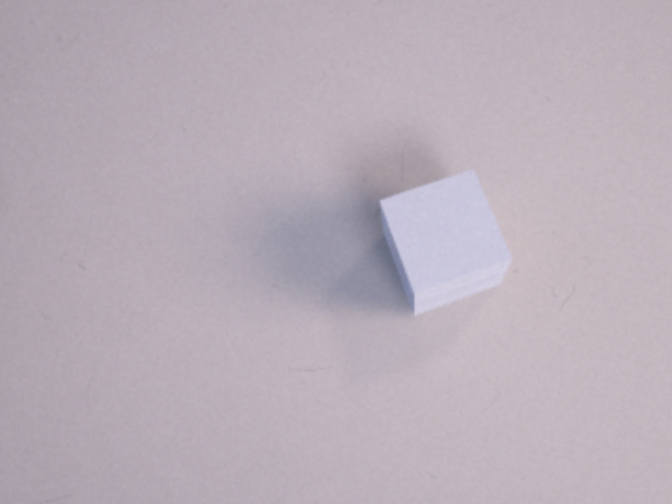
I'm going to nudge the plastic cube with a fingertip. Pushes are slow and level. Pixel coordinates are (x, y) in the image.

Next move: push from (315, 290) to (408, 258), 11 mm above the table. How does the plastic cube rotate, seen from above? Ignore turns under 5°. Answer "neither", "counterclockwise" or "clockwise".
neither

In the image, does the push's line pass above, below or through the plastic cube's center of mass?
Through it

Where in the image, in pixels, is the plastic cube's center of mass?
(442, 244)

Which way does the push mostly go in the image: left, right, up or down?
right
